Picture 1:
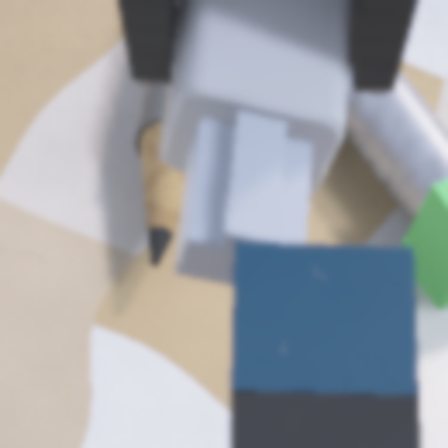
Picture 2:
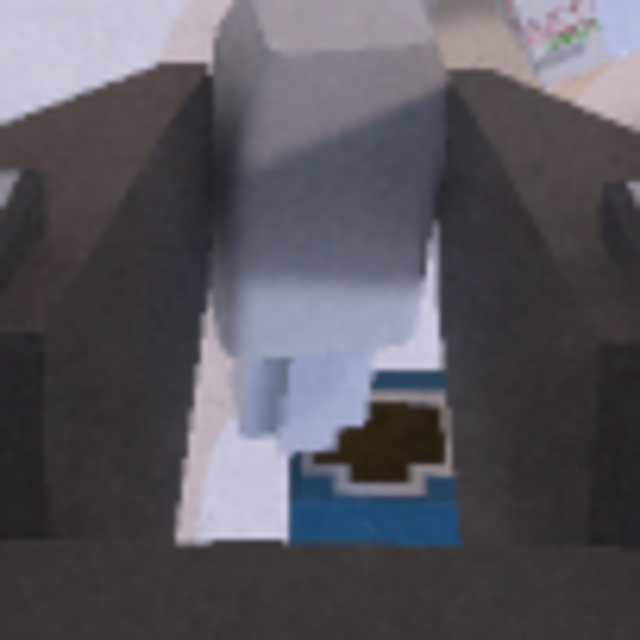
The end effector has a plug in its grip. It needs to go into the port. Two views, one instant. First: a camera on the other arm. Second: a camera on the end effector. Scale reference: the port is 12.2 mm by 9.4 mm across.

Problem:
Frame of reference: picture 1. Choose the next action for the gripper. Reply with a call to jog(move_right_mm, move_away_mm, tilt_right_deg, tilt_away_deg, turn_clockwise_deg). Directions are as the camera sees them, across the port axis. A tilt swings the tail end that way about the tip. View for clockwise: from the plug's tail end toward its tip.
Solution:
jog(7.8, -0.6, -4, 0, 12)
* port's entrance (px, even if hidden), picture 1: (318, 289)
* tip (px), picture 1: (238, 269)
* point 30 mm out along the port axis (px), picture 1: (316, 49)
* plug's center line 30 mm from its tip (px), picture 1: (260, 36)
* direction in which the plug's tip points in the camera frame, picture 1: [-0.06, 0.90, -0.43]
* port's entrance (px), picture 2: (379, 432)
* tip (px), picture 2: (296, 406)
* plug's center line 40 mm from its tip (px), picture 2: (331, 84)
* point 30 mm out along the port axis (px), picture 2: (391, 207)
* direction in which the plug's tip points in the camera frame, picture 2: [-0.09, 0.75, 0.66]
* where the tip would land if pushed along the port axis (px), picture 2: (296, 423)
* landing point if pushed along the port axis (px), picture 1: (237, 291)
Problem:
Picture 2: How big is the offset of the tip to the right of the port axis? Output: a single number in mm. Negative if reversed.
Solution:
-8
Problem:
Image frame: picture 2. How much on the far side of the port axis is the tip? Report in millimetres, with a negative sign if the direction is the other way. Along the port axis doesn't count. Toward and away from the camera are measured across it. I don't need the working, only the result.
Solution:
1
